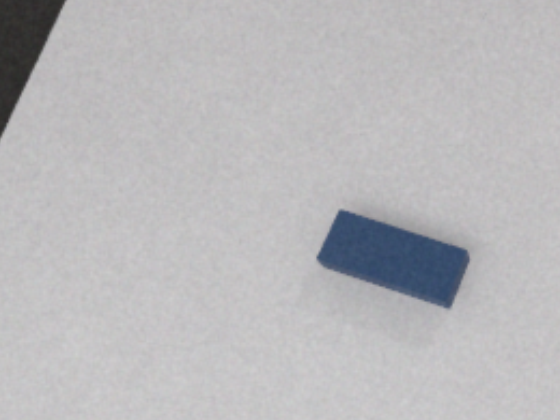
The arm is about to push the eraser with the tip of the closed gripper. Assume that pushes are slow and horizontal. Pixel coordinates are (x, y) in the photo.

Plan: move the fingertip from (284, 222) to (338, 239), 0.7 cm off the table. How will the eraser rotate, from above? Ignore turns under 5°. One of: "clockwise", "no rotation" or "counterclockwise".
no rotation
